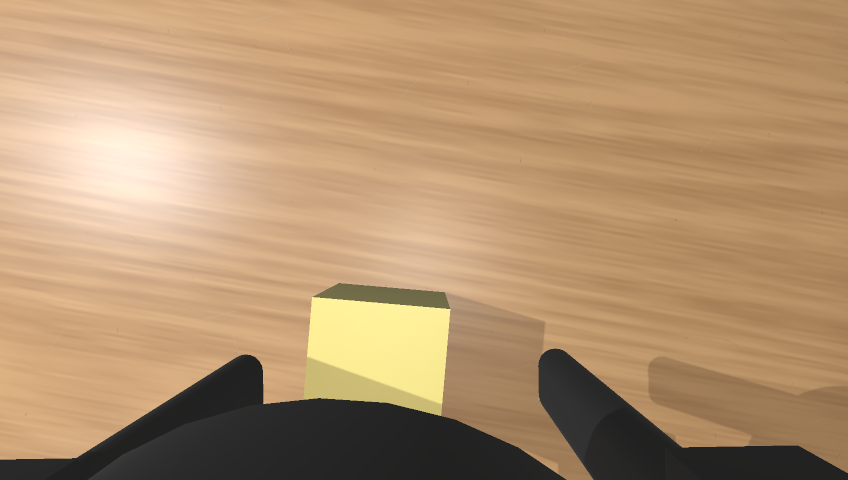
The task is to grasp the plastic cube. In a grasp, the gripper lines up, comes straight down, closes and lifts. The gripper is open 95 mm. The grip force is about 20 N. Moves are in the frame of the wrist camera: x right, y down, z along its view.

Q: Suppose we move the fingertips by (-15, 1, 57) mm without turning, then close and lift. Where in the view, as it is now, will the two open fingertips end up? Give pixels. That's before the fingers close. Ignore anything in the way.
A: (276, 347) and (476, 343)

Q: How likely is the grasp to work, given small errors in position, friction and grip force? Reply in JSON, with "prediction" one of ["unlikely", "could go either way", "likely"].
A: {"prediction": "likely"}
